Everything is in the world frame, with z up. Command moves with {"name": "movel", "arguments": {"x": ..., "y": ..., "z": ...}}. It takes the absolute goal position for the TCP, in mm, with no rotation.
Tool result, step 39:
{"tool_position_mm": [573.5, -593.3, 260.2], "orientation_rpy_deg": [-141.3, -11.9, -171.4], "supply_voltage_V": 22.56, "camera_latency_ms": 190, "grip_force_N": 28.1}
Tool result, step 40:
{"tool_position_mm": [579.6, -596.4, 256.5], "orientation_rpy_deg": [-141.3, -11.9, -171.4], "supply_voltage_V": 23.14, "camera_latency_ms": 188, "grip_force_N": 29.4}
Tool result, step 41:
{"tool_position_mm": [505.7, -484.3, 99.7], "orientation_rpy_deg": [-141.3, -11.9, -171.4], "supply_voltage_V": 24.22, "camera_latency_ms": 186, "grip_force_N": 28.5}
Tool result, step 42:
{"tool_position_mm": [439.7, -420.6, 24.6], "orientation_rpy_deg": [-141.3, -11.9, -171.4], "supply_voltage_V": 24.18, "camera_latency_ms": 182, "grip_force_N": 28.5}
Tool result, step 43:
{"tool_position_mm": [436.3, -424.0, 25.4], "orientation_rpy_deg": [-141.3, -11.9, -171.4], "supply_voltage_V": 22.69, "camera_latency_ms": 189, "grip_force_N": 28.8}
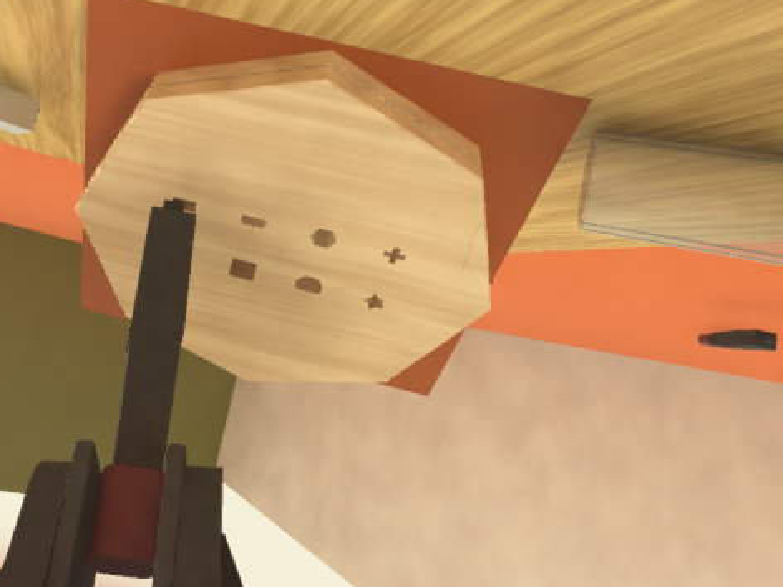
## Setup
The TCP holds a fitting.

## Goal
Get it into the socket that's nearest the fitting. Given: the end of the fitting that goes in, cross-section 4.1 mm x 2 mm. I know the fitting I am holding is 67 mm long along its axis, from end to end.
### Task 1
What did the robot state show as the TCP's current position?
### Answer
[436.3, -424.0, 25.4]
